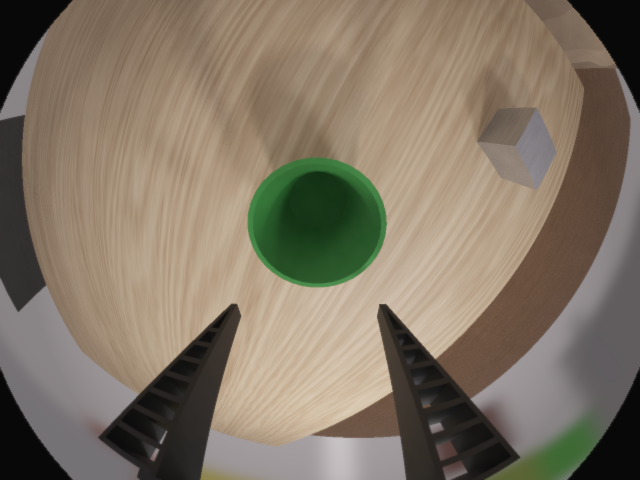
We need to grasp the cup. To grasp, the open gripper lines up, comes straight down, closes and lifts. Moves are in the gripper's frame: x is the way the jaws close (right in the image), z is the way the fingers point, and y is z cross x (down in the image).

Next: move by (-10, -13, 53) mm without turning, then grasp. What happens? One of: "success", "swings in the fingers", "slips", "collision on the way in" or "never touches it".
collision on the way in
